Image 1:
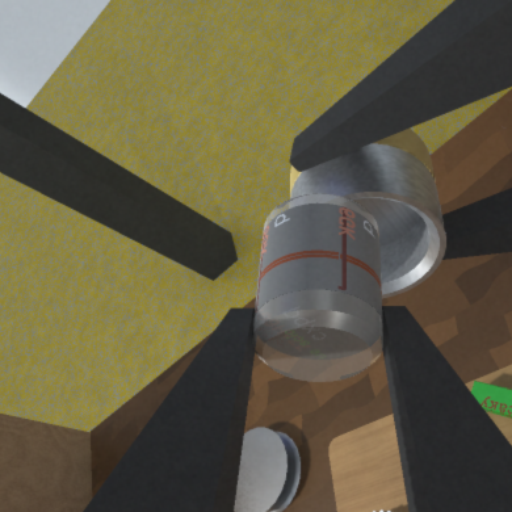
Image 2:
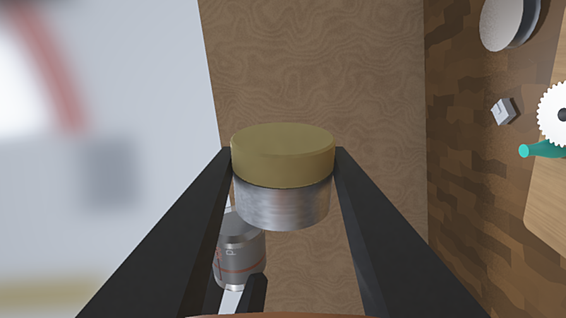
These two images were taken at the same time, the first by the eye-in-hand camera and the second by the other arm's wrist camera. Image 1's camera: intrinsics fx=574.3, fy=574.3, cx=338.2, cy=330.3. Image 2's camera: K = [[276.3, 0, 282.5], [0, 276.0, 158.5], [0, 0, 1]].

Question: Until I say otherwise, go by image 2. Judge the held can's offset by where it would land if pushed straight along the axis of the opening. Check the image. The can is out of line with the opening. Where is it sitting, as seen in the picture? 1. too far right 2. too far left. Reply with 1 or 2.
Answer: 2

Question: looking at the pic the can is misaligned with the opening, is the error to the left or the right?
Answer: to the left

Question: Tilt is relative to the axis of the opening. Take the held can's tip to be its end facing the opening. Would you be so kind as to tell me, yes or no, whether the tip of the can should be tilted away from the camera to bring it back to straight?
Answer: Yes

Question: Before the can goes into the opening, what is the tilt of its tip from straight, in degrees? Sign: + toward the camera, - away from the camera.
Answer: +3°
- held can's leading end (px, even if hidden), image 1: (321, 228)
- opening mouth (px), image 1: (367, 252)
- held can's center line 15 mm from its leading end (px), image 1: (319, 288)
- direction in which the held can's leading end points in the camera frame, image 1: [0.01, -0.84, 0.54]
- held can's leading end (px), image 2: (235, 219)
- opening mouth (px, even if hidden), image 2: (282, 201)
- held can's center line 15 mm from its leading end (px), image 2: (238, 247)
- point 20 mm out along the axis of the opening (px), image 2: (282, 242)
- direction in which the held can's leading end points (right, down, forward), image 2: [-0.01, -0.89, -0.45]
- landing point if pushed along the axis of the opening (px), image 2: (233, 202)
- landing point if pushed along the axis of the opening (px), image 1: (321, 201)

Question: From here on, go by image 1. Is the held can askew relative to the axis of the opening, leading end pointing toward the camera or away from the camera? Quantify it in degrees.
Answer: 2° toward
